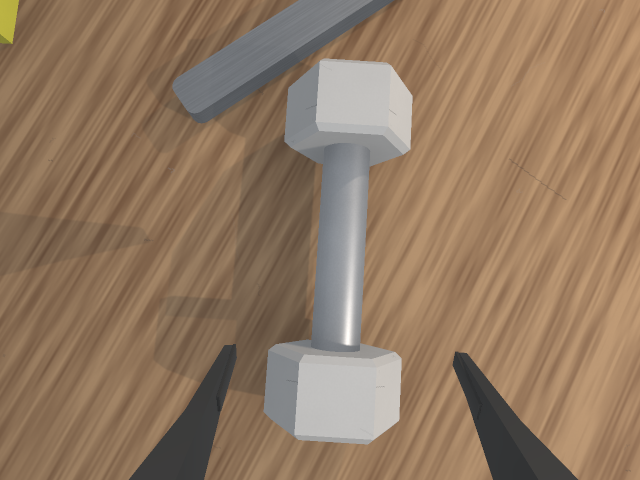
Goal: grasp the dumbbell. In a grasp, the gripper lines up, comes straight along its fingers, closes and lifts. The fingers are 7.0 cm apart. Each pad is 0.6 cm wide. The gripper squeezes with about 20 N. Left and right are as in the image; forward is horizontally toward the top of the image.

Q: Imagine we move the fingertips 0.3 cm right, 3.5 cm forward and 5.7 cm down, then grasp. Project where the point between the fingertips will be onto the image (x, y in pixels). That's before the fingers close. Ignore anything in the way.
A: (342, 258)

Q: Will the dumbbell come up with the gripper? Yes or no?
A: No

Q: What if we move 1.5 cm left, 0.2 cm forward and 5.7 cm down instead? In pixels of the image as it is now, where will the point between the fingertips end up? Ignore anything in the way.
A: (304, 330)
